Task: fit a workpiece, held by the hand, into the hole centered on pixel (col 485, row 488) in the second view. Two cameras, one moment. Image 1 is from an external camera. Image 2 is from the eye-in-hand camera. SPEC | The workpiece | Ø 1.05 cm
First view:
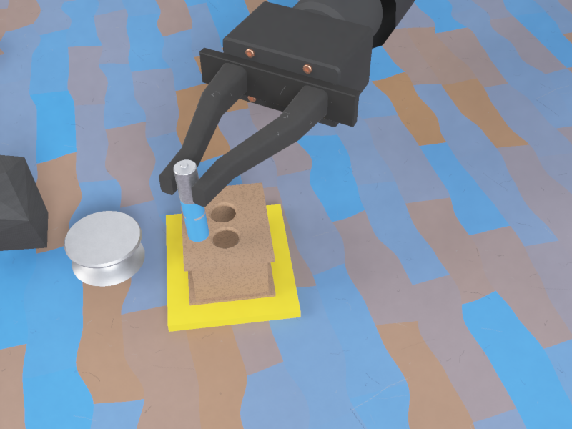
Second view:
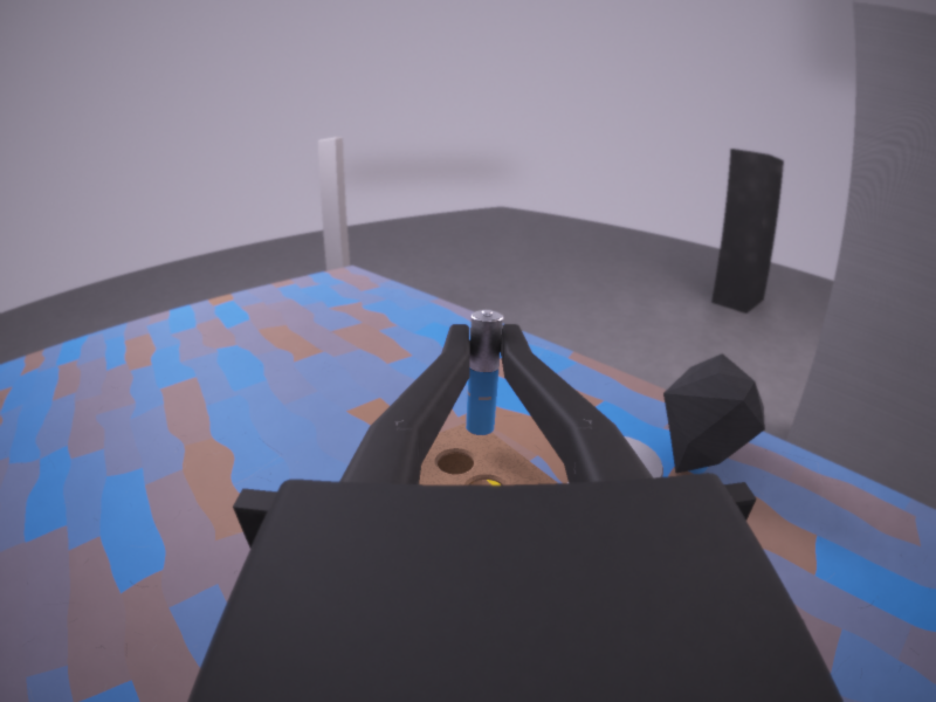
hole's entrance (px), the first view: (223, 212)
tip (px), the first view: (198, 234)
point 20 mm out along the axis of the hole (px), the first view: (220, 183)
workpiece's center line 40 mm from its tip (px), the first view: (186, 173)
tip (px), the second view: (480, 428)
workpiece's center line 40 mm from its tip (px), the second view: (486, 326)
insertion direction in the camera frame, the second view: [0.00, 0.91, 0.42]
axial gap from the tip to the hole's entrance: 7 mm
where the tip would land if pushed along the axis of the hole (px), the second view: (479, 444)
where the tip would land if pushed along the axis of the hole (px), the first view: (200, 244)

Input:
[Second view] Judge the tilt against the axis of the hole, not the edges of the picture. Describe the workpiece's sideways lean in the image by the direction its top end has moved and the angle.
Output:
Right, 2°

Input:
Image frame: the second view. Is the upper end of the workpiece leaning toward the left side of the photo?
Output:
No

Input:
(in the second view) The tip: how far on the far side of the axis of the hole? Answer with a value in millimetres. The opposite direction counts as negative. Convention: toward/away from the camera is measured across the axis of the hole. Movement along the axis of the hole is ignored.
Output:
25

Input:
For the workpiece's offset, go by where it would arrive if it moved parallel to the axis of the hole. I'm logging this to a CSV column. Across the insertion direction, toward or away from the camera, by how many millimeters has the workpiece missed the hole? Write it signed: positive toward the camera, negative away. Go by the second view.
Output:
-25

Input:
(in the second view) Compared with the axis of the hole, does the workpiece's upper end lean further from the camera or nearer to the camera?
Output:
further

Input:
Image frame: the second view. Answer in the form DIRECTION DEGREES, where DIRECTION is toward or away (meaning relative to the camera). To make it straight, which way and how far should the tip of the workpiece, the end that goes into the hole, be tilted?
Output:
away 2

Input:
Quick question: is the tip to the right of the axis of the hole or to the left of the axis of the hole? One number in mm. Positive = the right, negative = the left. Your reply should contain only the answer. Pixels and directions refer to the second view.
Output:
-3

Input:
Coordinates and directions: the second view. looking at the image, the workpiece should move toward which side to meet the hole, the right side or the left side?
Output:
the right side
